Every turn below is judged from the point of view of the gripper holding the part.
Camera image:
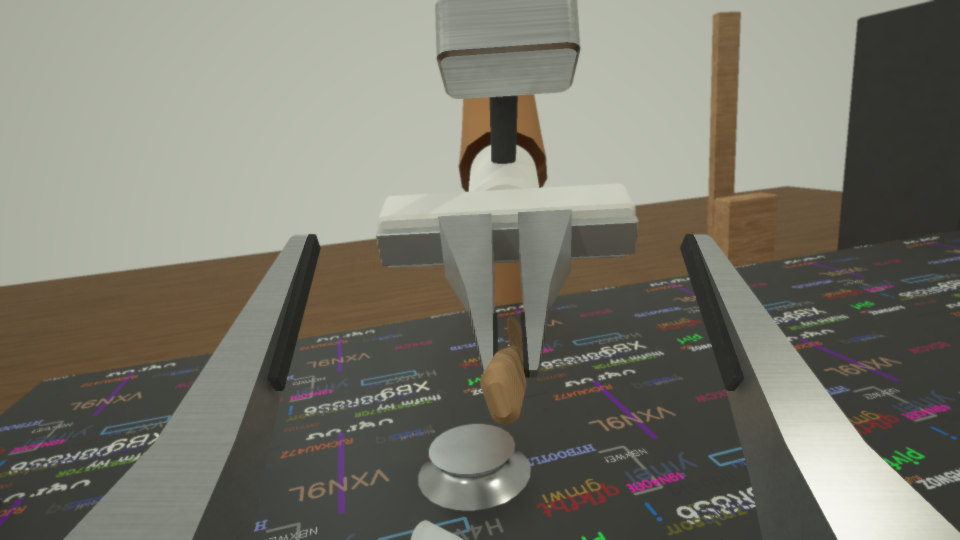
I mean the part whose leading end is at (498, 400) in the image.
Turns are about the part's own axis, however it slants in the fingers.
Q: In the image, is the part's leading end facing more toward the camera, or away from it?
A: Toward
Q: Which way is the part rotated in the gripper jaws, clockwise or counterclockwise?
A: Clockwise
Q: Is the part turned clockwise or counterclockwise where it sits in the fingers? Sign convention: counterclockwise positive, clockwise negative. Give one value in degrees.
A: -17
